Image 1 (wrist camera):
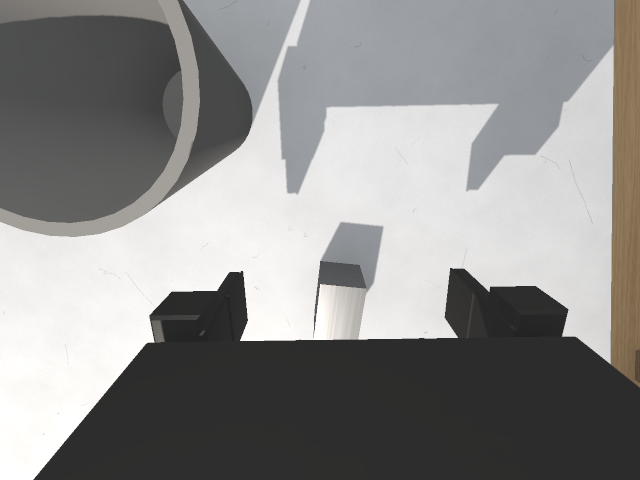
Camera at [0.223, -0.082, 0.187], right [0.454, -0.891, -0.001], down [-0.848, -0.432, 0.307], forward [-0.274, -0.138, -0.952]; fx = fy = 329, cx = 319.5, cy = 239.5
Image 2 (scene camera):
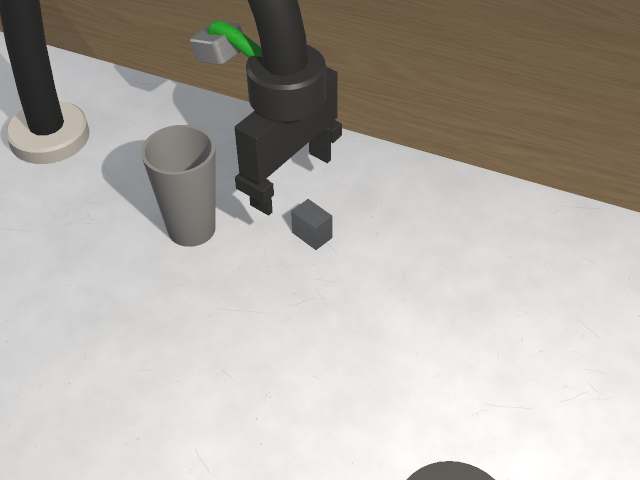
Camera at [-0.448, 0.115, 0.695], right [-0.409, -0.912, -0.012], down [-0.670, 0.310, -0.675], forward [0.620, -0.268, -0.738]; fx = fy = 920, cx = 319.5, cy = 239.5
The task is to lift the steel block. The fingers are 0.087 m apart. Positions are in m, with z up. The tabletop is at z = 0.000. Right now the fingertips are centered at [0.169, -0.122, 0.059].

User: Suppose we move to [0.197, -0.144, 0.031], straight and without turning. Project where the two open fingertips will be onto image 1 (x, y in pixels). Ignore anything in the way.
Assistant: [320, 243] and [494, 241]

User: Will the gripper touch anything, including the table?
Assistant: No

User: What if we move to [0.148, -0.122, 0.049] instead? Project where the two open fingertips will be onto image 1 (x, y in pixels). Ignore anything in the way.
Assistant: [232, 322] and [414, 319]

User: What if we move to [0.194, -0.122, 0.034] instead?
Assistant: [277, 232] and [457, 229]

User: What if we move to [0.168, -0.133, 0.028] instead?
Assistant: [277, 279] and [442, 276]

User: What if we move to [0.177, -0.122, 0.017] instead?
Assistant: [268, 248] and [427, 246]
